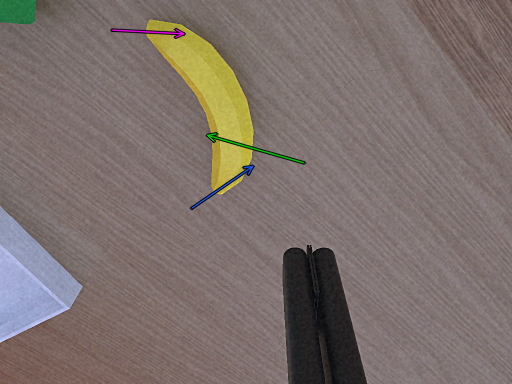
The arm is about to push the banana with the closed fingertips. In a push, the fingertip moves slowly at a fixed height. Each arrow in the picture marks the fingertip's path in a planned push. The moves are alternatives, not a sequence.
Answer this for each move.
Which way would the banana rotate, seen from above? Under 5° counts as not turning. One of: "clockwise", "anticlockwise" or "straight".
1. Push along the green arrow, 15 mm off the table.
clockwise
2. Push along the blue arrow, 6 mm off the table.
anticlockwise
